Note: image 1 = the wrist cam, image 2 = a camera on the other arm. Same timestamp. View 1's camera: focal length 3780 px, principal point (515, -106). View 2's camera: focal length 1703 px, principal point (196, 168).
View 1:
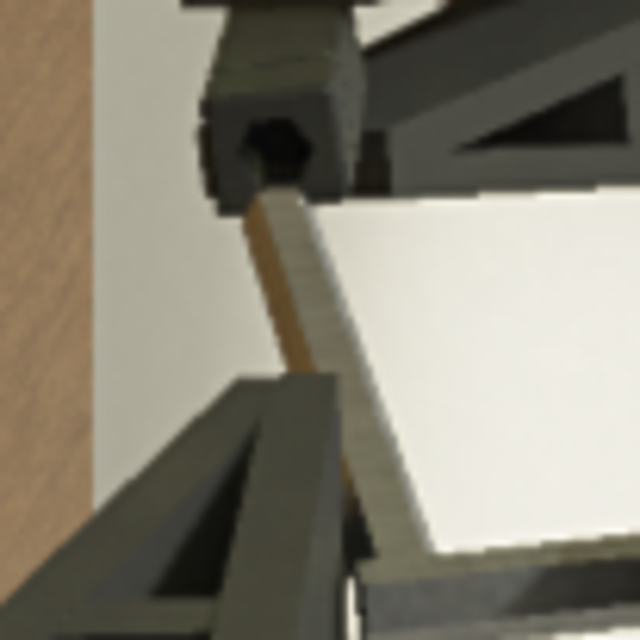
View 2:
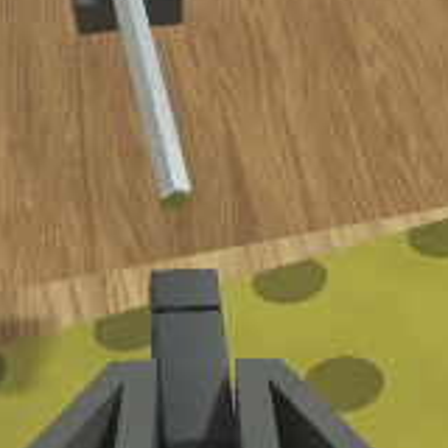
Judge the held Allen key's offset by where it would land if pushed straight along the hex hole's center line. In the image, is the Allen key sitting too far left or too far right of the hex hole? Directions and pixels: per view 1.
Right

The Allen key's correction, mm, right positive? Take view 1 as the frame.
-0.9 mm

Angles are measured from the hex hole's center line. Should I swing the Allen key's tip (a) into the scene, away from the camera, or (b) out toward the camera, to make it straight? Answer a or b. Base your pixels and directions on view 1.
a

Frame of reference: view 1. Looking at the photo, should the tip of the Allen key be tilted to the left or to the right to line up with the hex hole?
To the right.

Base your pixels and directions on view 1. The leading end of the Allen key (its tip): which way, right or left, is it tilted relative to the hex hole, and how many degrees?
Left, 12°

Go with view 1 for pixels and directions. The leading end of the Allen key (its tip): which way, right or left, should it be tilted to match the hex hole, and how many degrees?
Right, 12°
